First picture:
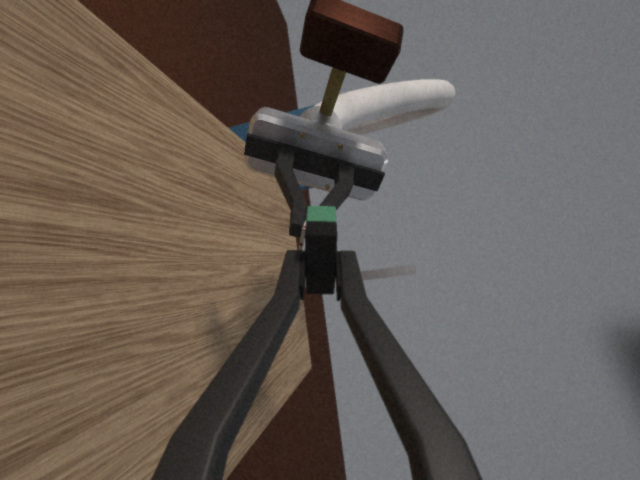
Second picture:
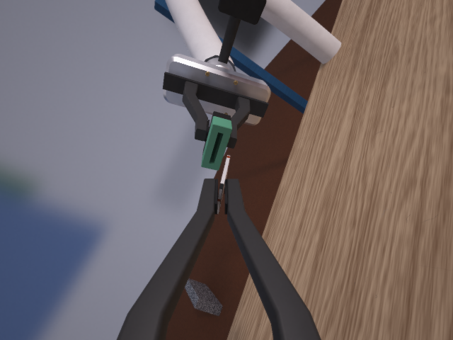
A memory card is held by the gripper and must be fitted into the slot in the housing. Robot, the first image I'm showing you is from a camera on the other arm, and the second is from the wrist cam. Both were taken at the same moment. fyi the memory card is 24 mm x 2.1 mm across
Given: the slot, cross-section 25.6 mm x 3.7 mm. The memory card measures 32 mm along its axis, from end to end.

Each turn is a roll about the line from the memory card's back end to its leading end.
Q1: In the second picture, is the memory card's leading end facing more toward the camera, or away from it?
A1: Away
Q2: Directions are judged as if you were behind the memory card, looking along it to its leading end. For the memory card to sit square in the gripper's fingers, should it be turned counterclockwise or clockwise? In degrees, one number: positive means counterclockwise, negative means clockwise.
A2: 6
